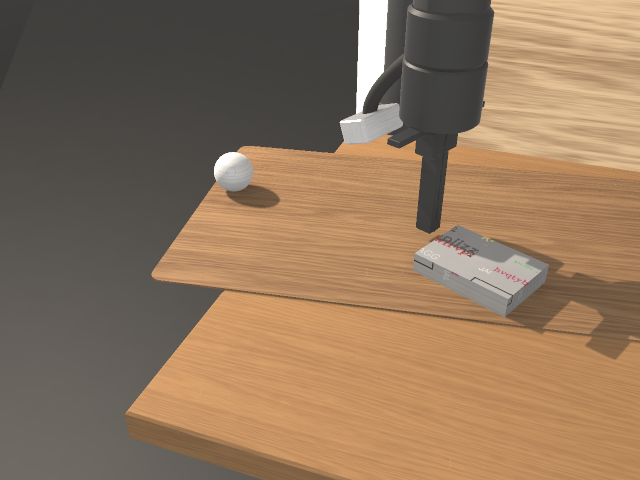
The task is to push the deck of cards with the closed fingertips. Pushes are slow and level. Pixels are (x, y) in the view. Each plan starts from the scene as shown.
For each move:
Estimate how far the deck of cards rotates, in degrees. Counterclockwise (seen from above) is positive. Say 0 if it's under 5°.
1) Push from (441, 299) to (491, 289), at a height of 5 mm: 22
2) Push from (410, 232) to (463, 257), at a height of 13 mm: 0
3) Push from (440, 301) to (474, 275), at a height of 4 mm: 0
